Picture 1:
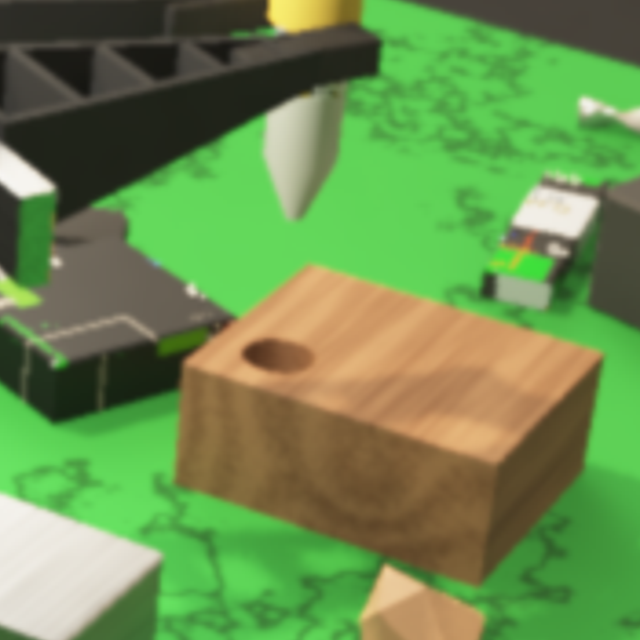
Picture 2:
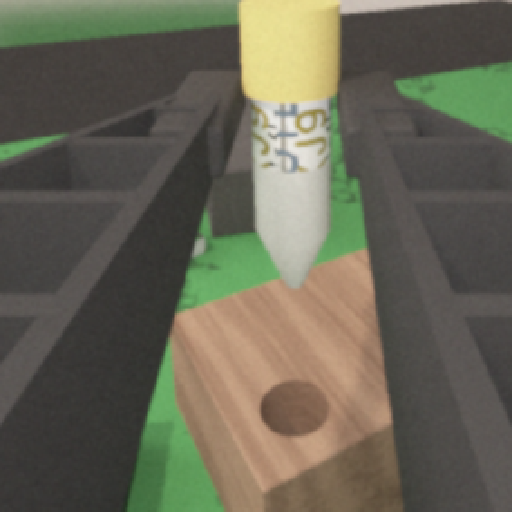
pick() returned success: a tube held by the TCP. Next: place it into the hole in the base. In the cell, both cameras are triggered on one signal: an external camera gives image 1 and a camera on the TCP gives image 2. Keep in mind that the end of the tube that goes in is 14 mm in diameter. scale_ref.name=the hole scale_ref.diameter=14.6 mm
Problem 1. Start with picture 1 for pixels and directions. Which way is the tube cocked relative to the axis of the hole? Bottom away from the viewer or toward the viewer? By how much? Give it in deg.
0°
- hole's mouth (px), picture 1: (278, 356)
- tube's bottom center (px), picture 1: (294, 217)
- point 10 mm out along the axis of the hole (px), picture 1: (283, 310)
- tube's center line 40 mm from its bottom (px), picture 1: (315, 17)
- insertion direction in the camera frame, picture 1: [-0.07, 0.85, 0.53]
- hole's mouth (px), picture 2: (294, 407)
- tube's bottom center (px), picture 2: (294, 282)
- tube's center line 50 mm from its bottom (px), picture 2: (290, 30)
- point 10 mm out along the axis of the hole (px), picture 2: (294, 367)
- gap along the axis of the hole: 30.1 mm
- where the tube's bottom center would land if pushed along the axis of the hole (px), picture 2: (296, 407)
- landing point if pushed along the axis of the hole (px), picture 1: (279, 356)
